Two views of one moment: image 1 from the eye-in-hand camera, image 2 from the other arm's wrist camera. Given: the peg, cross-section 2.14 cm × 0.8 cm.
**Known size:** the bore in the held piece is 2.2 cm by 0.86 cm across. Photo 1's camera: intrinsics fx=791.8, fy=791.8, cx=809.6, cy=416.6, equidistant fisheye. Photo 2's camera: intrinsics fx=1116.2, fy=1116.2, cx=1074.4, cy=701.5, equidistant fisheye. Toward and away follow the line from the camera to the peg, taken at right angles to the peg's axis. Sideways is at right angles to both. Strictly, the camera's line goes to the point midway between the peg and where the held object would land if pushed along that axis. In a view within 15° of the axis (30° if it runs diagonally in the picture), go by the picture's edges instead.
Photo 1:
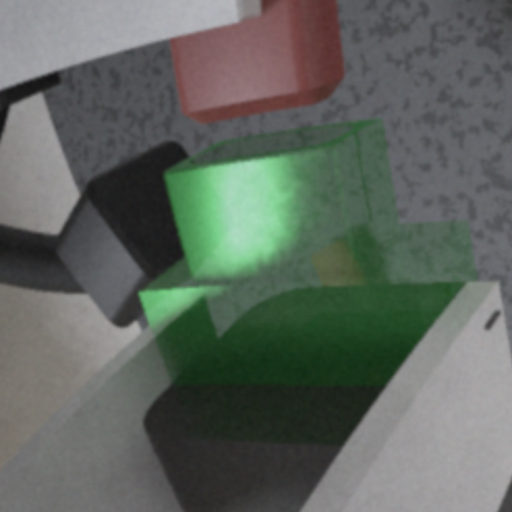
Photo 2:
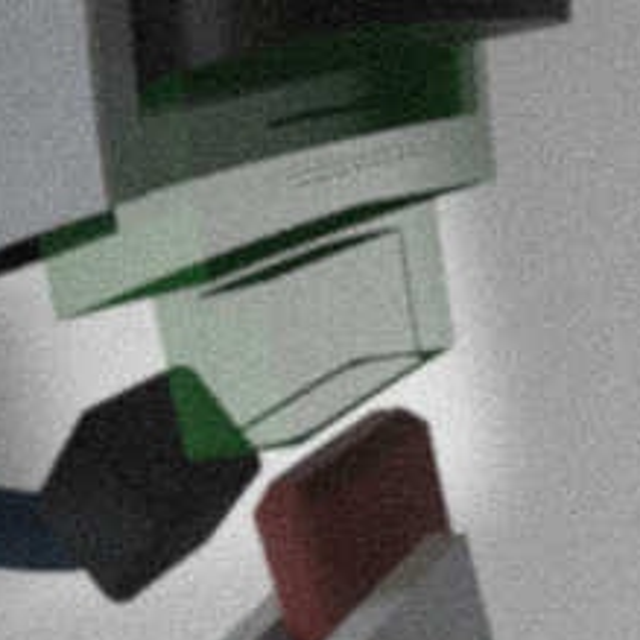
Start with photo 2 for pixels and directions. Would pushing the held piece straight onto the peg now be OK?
Yes. It's lined up and straight, so slide it straight on.
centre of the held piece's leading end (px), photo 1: [269, 143]
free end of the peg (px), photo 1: [263, 110]
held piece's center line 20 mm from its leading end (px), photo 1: [305, 300]
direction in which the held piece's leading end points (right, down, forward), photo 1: [0.04, -0.82, -0.57]
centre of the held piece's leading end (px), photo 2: [329, 397]
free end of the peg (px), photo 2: [339, 442]
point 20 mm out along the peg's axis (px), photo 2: [296, 207]
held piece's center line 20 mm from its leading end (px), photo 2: [289, 159]
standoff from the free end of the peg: 4.0 mm
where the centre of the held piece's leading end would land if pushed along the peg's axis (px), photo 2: [339, 442]
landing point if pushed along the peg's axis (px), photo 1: [263, 110]
